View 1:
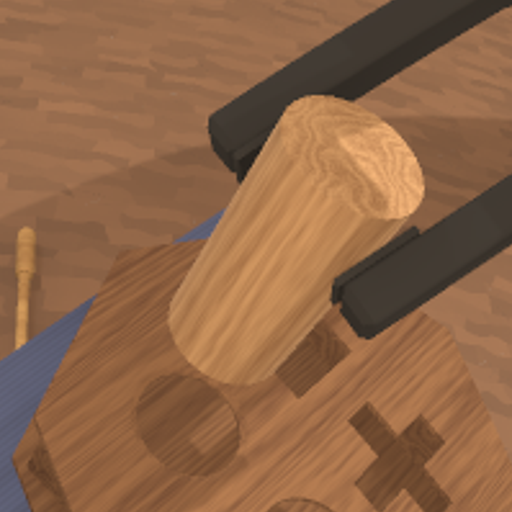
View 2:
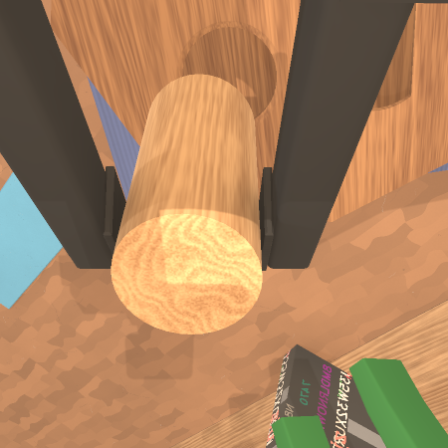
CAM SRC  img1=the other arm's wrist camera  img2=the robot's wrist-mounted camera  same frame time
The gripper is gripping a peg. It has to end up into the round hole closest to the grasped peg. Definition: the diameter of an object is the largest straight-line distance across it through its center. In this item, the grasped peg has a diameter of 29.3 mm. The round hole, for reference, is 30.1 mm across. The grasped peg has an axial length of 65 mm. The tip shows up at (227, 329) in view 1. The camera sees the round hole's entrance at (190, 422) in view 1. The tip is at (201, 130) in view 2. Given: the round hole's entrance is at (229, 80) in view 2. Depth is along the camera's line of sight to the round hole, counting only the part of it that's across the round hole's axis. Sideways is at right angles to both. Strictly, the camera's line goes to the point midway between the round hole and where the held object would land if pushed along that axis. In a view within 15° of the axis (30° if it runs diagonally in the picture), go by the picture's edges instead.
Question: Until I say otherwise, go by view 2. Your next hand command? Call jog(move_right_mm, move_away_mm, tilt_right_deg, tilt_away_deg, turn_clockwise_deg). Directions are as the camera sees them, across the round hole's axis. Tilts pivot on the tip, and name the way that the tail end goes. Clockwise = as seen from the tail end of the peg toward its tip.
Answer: jog(8.2, -0.4, 1, -1, 0)
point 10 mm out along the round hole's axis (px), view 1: (205, 406)
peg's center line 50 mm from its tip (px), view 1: (319, 203)
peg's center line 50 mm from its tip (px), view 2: (191, 234)
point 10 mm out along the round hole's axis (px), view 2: (230, 92)
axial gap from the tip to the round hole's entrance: 37.0 mm
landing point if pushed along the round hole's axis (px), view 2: (203, 81)
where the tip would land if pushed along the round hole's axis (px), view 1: (172, 397)
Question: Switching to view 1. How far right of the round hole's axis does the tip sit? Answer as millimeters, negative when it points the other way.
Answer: -7.9
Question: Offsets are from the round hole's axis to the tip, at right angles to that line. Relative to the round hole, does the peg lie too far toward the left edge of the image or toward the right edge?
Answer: It lies too far toward the left edge.
